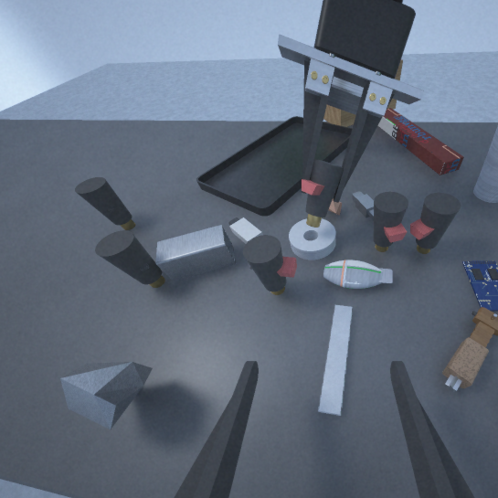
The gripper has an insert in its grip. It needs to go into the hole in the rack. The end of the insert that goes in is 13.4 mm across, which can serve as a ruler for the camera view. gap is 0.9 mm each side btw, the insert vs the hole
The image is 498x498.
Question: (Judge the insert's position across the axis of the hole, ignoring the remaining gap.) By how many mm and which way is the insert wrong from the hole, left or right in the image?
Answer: 3.2 mm right
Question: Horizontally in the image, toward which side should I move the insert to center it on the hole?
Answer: The left.
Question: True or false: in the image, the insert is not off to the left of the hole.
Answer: True
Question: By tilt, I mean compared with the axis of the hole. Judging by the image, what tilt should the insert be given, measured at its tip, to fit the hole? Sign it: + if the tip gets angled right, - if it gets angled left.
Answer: 22°
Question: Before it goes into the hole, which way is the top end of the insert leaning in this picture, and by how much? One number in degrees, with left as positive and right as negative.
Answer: -22°
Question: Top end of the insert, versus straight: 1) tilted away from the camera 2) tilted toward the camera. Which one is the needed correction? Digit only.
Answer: 2
